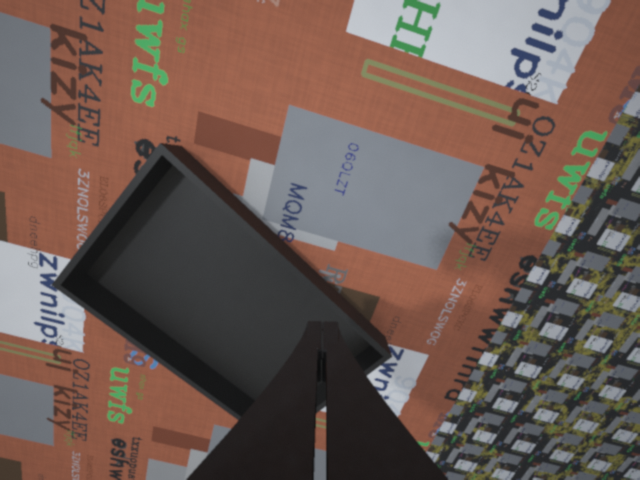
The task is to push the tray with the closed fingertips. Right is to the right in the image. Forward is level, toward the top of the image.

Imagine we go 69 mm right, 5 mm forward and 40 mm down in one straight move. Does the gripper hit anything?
No.
